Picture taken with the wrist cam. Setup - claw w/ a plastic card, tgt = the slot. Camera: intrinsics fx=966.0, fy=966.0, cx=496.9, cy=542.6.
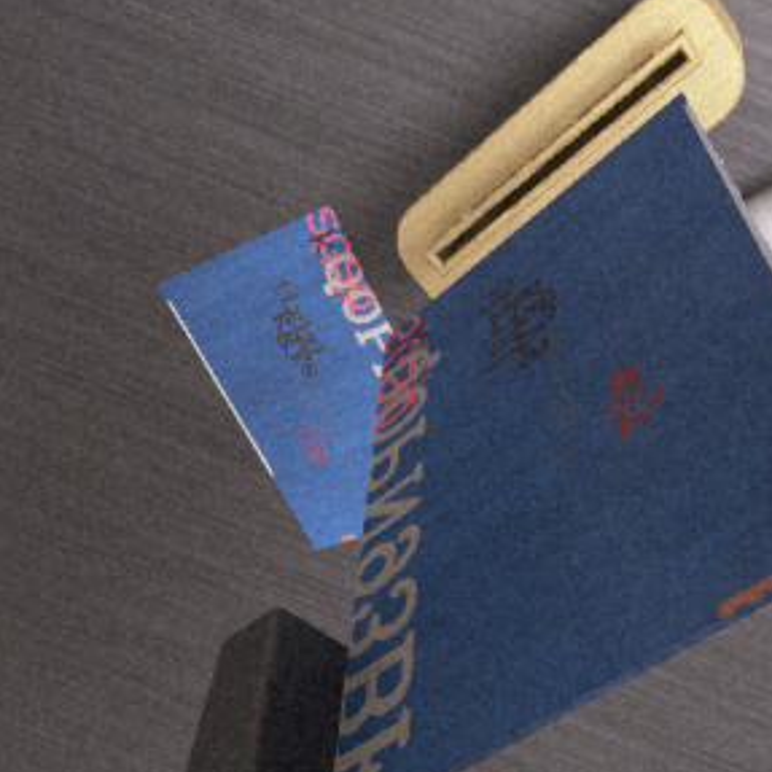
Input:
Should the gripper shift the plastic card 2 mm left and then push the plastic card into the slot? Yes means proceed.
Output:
No. Swing the plastic card's back end 12° left and 9° toward the top of the picture, pivoting on its tip. Then make that move, and slide it straight in.

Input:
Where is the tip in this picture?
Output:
x=523, y=227

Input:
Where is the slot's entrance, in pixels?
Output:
x=551, y=165

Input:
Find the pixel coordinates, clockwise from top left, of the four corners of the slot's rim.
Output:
x=435, y=255, x=678, y=50, x=686, y=61, x=443, y=264

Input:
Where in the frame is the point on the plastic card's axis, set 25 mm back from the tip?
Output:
x=533, y=311

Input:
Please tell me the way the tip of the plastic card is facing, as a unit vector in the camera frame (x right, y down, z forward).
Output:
[-0.03, -0.66, 0.75]

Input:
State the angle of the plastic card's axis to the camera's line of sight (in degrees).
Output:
23°

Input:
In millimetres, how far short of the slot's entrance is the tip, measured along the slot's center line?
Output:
Can't tell exactly from nearly end-on: about 26 to 45 mm. A side view would settle it.

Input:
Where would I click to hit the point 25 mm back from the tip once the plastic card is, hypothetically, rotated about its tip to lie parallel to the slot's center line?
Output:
x=488, y=280

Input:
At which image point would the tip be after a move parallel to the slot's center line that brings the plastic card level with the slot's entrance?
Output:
x=562, y=168

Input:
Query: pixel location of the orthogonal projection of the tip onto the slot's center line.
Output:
x=510, y=223

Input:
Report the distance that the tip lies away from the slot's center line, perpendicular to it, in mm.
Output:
2 mm

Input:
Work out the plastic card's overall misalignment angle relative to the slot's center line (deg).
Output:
15°
